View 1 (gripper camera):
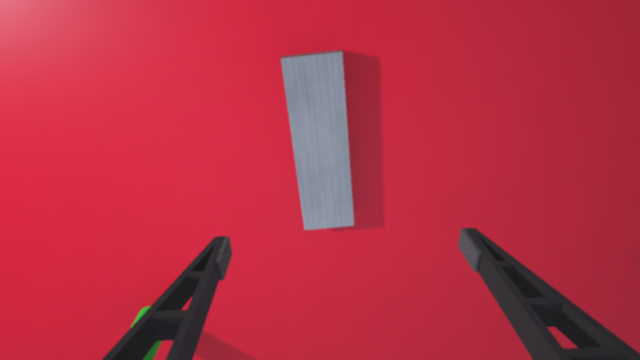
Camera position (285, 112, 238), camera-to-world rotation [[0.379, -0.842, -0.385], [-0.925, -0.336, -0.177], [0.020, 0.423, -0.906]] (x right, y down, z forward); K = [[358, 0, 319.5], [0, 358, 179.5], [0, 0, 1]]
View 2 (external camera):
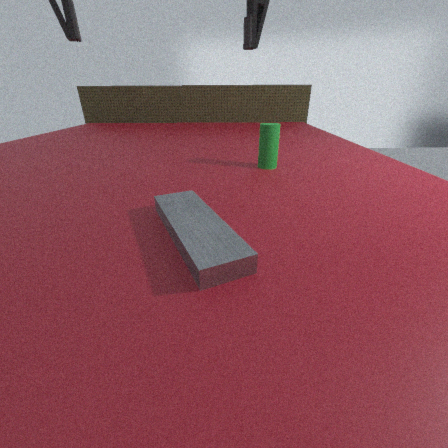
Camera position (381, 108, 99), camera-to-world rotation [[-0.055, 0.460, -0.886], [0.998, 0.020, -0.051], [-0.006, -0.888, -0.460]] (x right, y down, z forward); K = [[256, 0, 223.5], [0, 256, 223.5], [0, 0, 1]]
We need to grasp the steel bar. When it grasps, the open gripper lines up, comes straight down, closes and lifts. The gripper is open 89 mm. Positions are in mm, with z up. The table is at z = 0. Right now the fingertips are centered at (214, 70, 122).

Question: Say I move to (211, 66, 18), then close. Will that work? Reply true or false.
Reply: false

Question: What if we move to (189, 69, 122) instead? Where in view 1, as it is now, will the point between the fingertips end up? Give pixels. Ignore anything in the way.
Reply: (322, 289)

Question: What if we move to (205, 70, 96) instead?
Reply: (333, 225)
